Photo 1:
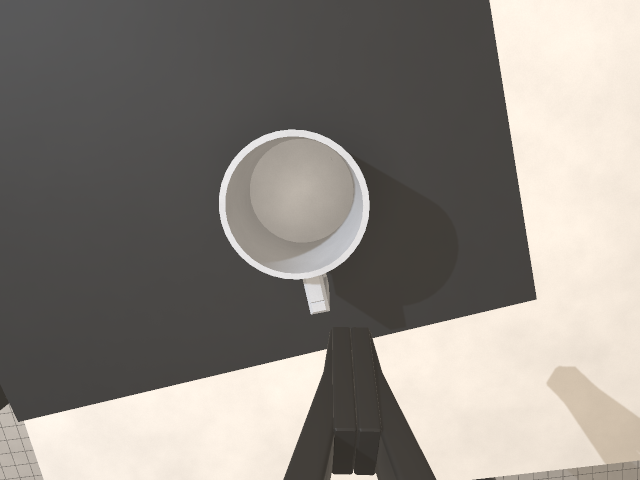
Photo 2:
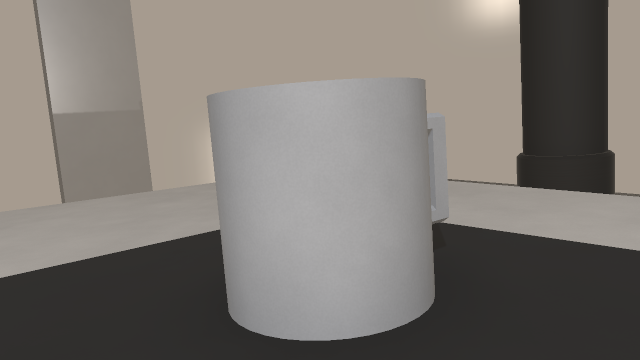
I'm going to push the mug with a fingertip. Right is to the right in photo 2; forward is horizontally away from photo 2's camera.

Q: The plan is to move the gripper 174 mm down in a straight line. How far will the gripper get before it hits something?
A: About 97 mm
